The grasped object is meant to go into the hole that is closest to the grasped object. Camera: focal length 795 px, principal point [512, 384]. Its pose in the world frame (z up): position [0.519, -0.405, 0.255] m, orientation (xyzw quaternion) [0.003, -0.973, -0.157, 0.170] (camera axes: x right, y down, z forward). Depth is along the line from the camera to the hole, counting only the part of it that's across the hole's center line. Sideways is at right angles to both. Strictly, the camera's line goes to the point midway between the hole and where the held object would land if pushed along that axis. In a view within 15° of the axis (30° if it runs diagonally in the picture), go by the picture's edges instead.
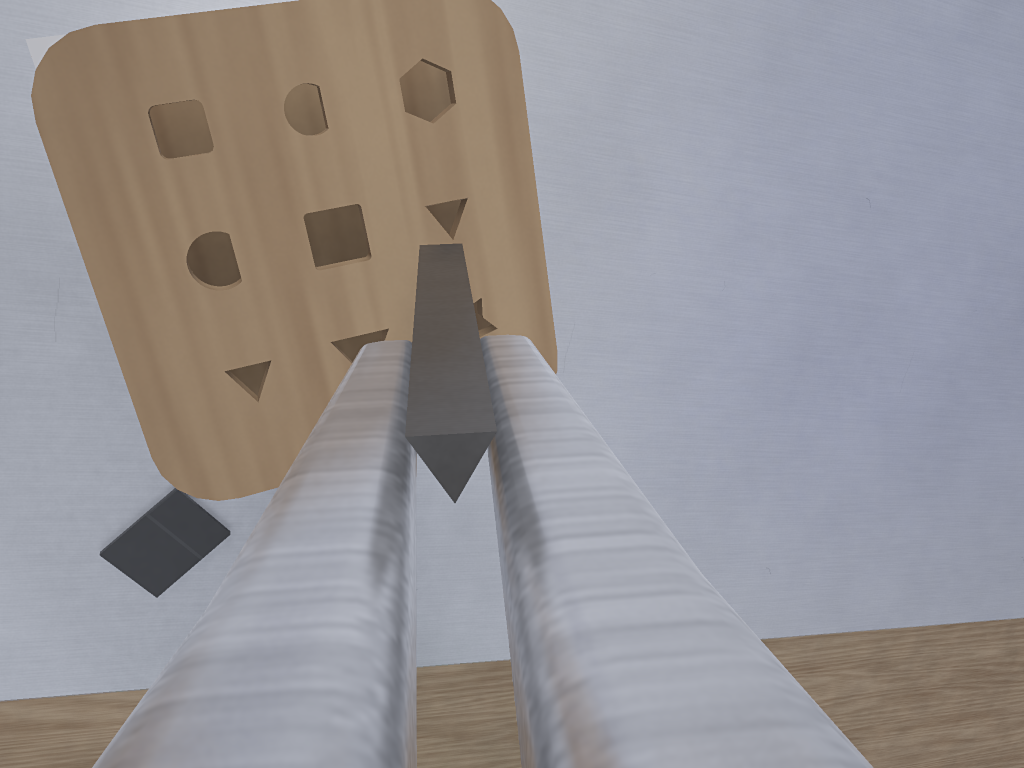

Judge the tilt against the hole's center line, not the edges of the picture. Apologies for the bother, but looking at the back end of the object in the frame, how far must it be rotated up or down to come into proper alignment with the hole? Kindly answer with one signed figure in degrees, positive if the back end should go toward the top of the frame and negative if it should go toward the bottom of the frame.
+9°

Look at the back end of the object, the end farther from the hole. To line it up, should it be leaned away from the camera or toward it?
Away

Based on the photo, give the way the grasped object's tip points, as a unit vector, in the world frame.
[-0.24, -0.05, -0.97]

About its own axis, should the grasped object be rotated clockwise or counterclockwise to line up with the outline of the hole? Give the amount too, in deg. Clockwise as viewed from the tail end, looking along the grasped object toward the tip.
7 degrees counterclockwise

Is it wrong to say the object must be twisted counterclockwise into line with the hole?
No

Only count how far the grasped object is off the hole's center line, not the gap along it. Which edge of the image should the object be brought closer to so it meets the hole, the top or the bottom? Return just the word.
top

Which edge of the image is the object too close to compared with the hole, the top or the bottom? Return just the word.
bottom

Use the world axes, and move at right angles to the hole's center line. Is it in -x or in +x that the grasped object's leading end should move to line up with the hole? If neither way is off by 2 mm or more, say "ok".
-x

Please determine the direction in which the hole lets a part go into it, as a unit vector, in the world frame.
[0.00, 0.00, -1.00]

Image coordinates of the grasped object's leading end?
[441, 256]

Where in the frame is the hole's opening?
[449, 215]

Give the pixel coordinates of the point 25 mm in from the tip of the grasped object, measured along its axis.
[443, 290]

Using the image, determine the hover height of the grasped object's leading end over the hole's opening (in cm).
0.71

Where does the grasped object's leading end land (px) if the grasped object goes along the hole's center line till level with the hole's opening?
[432, 250]
